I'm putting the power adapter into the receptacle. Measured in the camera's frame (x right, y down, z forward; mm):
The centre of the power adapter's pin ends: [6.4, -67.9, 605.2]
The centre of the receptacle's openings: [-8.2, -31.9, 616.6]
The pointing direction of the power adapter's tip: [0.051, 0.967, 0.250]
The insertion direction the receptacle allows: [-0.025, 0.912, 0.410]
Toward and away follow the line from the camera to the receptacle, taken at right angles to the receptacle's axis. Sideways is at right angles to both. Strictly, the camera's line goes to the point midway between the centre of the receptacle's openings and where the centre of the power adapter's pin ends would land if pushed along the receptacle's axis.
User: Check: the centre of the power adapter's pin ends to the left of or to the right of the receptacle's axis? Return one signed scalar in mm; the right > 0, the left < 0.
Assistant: +13.6
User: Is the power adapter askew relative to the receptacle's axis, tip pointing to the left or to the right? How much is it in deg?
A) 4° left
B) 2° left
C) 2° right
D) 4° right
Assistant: D
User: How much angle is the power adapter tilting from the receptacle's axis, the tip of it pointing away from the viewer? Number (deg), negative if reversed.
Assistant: -10
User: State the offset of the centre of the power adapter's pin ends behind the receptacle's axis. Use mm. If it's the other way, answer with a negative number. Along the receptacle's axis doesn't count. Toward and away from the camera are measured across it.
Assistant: +4.5
